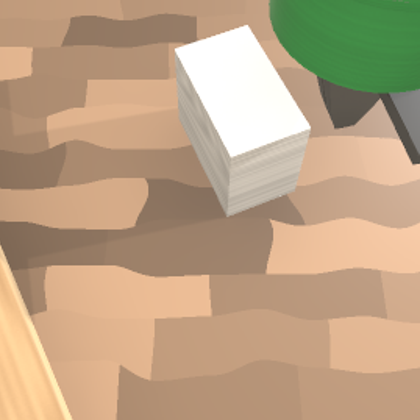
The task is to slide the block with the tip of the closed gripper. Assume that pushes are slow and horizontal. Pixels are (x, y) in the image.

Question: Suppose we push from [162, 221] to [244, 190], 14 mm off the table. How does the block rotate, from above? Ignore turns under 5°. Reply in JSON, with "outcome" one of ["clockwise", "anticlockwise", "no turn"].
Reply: {"outcome": "anticlockwise"}
